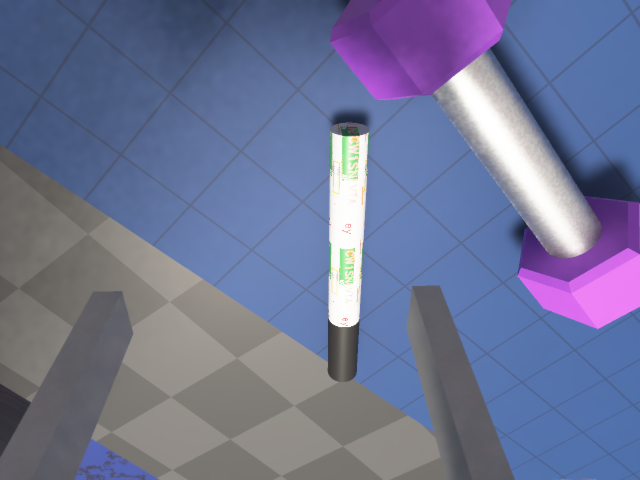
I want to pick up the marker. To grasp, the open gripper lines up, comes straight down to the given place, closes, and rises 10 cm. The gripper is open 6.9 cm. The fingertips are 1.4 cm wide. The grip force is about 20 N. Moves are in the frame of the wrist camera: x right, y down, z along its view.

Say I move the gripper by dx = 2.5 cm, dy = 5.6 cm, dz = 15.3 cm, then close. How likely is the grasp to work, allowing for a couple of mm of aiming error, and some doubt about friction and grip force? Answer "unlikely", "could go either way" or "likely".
could go either way
